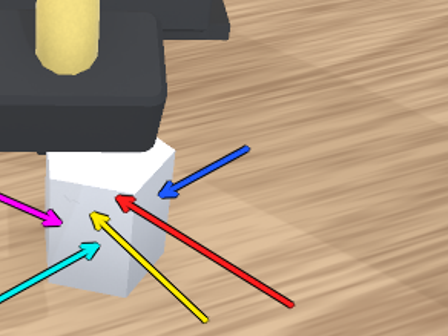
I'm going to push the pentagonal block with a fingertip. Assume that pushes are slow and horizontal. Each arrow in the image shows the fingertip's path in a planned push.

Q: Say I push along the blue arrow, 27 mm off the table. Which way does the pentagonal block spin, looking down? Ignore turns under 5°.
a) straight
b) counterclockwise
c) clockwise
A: c
